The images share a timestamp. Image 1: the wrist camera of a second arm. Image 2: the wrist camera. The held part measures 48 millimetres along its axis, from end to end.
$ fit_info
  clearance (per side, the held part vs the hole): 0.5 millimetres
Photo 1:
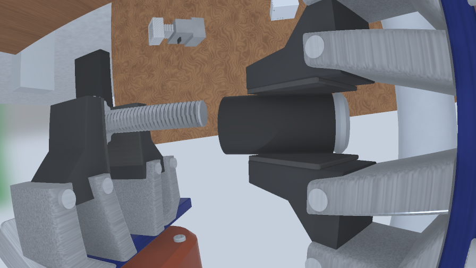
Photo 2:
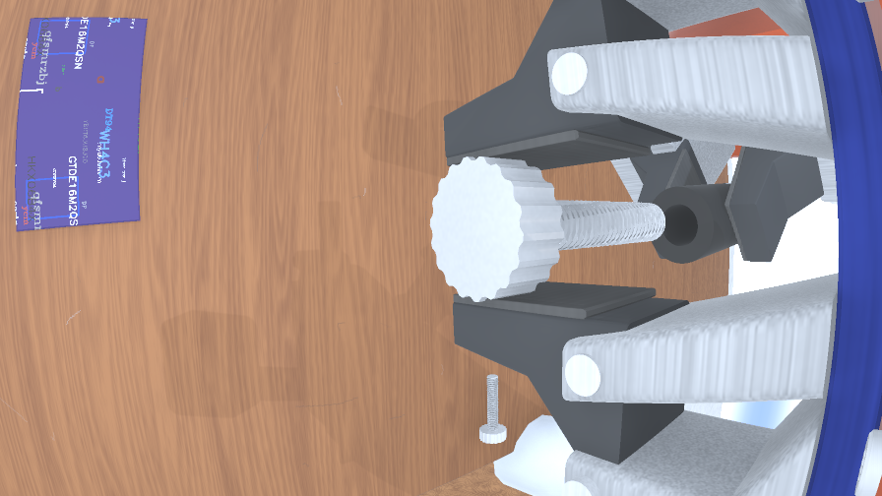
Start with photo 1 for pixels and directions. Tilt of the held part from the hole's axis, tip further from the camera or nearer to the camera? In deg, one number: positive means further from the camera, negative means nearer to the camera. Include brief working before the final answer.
Tip at (203, 113)
30 mm back along its center line: (119, 120)
If it were straight, that would be at (123, 118)
The difference has a component of 4.3 px nearer to the camera
At about 1.89 px/mm, that's 4.3 / 1.89 = 2.3 mm
Its back end leans asin(2.3 / 30) = 4° that way, so its tip points further from the camera
Answer: 4

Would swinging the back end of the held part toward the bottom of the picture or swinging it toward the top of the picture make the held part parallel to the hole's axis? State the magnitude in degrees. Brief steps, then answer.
Tip at (203, 113)
30 mm back along its center line: (119, 120)
If it were straight, that would be at (123, 118)
The difference has a component of 2.6 px toward the bottom of the picture
At about 2.99 px/mm, that's 2.6 / 2.99 = 0.9 mm
Its back end leans asin(0.9 / 30) = 2° that way, so its tip points toward the top of the picture
Answer: up, 2°

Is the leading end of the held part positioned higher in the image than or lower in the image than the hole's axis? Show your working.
Tip at (203, 113), hole at (226, 125)
Gap along the axis ≈ 6.4 mm
Pushed straight in, it lands at (225, 112)
Its miss has a component of 13.1 px toward the top of the picture
Scale that way ≈ 3.55 px/mm
Offset = 13.1 / 3.55 = 3.7 mm
Answer: higher

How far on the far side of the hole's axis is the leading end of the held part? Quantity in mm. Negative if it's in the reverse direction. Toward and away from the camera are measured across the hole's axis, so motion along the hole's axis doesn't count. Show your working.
Photo 1: tip at (203, 113), hole at (226, 125)
Photo 2: tip at (649, 221), hole at (679, 225)
Let g be the gap along the axis, d the offset away from photo 1's camera, and s the offset downward in photo 1
s ≈ -3.7 mm
In photo 1 it looks 6.5 mm out along the axis: 0.96 g - 0.29 d - 0.01 s = 6.5
In photo 2 it looks -2.0 mm across the axis (down is positive): 0.98 d + 0.2 s = -2.0
Solving: g = 6.3 mm, d = -1.3 mm
Answer: -1.3

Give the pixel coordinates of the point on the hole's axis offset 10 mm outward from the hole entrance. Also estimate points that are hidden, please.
(194, 126)

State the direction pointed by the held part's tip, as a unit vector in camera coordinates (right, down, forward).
[0.99, -0.05, -0.16]

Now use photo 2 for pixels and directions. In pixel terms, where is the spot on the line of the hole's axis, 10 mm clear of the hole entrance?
(657, 230)

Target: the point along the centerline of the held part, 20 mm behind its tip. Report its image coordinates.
(594, 223)

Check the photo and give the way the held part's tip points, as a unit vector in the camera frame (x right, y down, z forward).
[0.80, -0.06, 0.59]

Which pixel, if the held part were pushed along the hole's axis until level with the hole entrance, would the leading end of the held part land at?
(664, 219)

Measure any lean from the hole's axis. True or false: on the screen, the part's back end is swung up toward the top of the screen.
True
